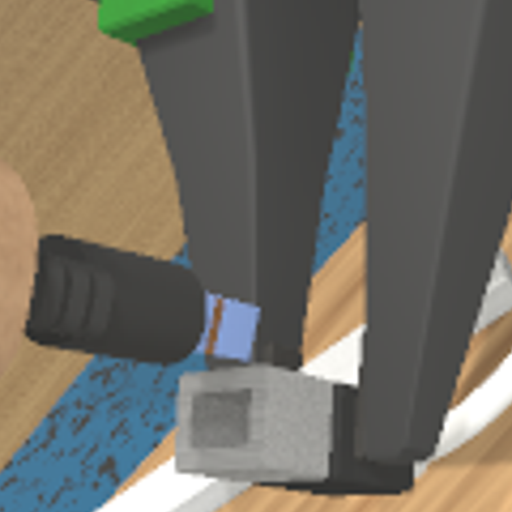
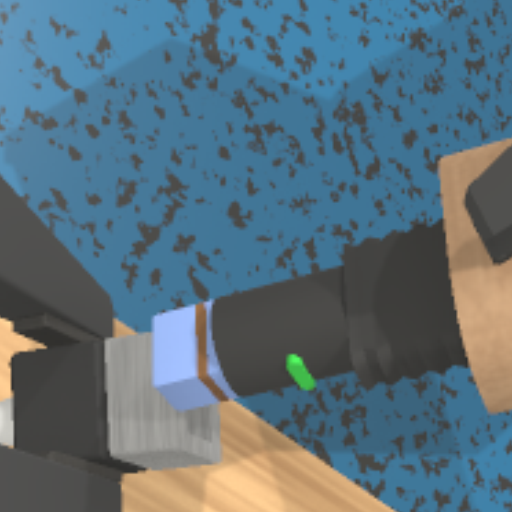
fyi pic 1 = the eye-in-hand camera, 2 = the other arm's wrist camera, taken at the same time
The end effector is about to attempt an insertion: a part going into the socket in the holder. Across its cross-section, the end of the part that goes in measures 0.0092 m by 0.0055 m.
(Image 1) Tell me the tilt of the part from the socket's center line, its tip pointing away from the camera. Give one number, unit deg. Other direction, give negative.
7

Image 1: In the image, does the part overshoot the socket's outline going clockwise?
Yes.

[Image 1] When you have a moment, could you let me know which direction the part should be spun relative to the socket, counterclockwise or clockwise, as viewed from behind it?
Counterclockwise

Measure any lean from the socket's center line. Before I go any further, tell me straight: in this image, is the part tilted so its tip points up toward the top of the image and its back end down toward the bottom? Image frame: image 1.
Yes

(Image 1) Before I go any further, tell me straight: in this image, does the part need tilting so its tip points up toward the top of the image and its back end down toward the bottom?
No

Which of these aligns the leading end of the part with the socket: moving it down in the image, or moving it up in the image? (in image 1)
down

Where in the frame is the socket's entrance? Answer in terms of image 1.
(219, 419)

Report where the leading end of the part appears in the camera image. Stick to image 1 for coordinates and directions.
(224, 325)

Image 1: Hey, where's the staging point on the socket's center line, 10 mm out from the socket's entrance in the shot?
(142, 404)

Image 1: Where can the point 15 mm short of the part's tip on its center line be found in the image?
(116, 303)

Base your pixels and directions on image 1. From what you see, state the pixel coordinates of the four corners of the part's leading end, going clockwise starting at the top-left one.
(200, 292), (259, 308), (248, 359), (189, 341)

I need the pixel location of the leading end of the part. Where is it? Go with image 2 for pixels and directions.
(164, 364)

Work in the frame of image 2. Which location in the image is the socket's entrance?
(198, 398)

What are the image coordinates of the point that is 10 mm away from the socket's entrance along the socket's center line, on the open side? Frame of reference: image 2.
(272, 388)

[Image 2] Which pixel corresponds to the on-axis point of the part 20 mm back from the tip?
(329, 323)

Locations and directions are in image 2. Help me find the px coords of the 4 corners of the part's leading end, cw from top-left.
(152, 318), (175, 344), (176, 409), (153, 386)

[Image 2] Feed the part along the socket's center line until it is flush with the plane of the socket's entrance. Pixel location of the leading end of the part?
(155, 366)

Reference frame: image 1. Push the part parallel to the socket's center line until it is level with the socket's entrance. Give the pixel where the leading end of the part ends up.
(233, 327)
